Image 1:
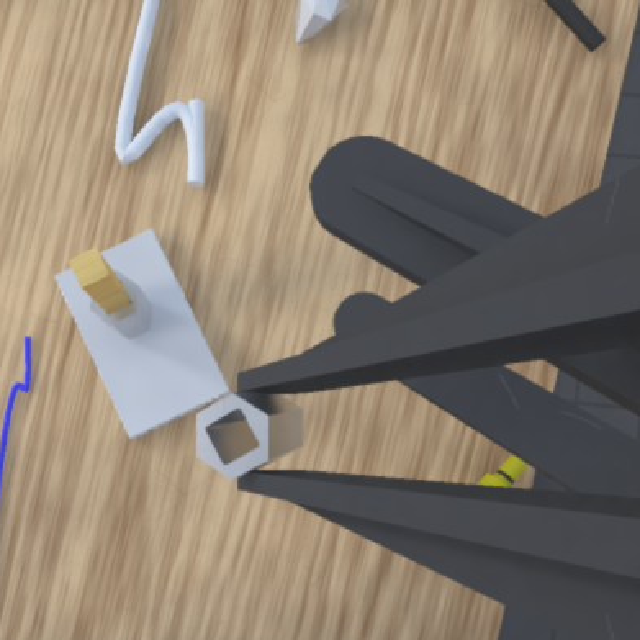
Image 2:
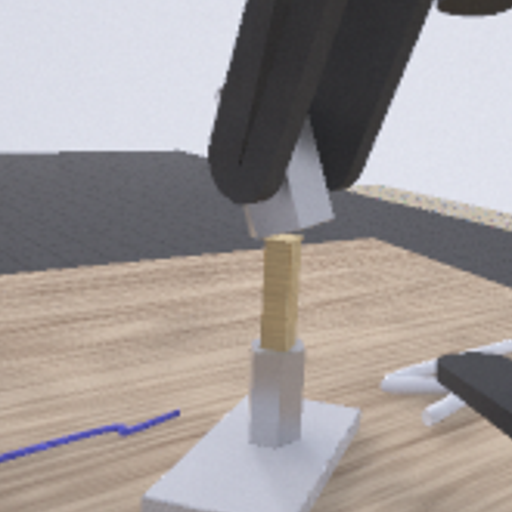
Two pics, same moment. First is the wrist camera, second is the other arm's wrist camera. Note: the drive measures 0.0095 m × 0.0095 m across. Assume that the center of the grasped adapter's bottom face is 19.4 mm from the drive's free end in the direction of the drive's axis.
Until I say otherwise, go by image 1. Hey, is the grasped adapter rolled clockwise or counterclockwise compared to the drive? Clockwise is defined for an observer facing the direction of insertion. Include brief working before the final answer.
Across its lower end, its midline runs from x=257, y=399 to x=287, y=454
Matched to the drive, that would run from x=259, y=398 to x=286, y=455
So it's rolled about 3° counterclockwise
So: counterclockwise
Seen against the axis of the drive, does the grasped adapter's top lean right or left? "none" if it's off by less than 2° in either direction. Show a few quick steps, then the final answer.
Lower end at x=272, y=426
30 mm back along its center line: x=235, y=435
If it were straight, that would be at x=275, y=419
The difference has a component of 40.4 px left
At about 4.45 px/mm, that's 40.4 / 4.45 = 9.1 mm
Its top leans asin(9.1 / 30) = 18° that way, so its lower end points right
So: left
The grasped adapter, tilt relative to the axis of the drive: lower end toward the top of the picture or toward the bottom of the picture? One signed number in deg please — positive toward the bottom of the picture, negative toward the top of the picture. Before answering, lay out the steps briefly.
Lower end at x=272, y=426
30 mm back along its center line: x=235, y=435
If it were straight, that would be at x=275, y=419
The difference has a component of 15.6 px toward the bottom of the picture
At about 4.43 px/mm, that's 15.6 / 4.43 = 3.5 mm
Its top leans asin(3.5 / 30) = 7° that way, so its lower end points toward the top of the picture
So: -7
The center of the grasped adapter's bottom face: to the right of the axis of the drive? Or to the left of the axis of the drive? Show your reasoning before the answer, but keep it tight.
Lower end at x=272, y=426, drive at x=88, y=267
Gap along the axis ≈ 19.4 mm
Pushed straight on, it lands at x=271, y=430
Its miss has a component of 182.5 px right
Scale that way ≈ 3.32 px/mm
Offset = 182.5 / 3.32 = 55.0 mm
So: right
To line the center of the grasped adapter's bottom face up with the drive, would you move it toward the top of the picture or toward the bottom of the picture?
up
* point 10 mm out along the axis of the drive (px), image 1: x=80, y=257
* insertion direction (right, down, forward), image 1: [0.07, 0.03, 1.00]
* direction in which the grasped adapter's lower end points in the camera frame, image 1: [0.37, -0.09, 0.93]
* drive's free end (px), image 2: x=283, y=237
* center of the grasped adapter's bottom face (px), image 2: x=292, y=228
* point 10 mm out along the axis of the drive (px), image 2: x=285, y=207
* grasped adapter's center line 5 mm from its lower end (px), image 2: x=286, y=207
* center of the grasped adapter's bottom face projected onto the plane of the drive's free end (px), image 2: x=287, y=313
